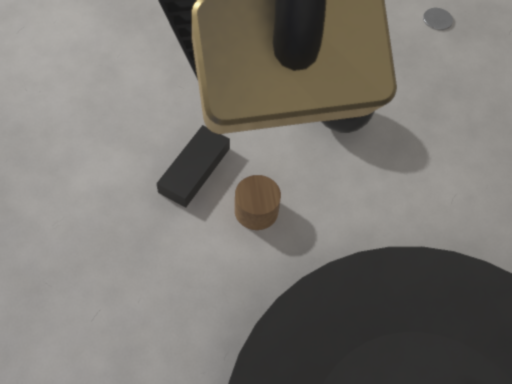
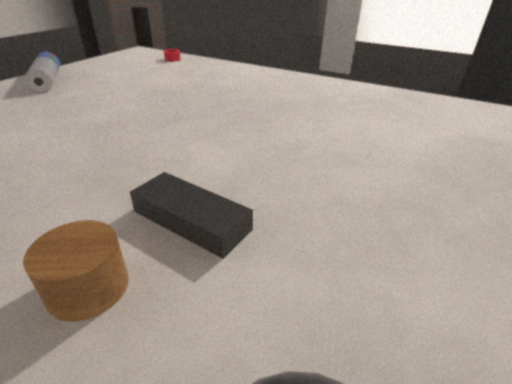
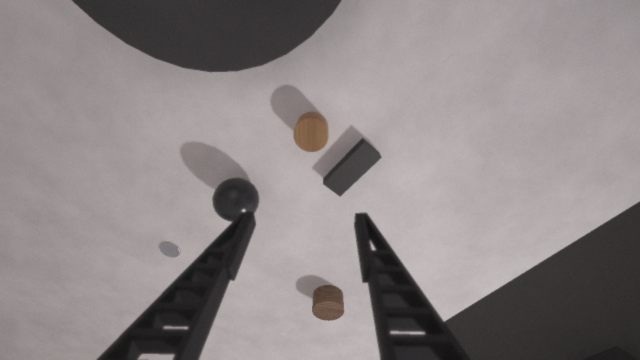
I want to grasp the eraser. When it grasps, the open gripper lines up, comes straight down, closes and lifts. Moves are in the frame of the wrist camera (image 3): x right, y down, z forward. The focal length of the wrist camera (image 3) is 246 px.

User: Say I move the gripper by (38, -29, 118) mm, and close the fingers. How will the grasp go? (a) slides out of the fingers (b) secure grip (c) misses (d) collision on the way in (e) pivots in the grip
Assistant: b

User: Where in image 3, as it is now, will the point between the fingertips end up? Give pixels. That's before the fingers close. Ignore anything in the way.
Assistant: (351, 168)

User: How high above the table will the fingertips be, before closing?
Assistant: 8 mm

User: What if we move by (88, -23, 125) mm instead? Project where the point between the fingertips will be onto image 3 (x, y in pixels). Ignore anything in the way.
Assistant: (401, 174)

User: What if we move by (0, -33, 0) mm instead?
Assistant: (304, 148)
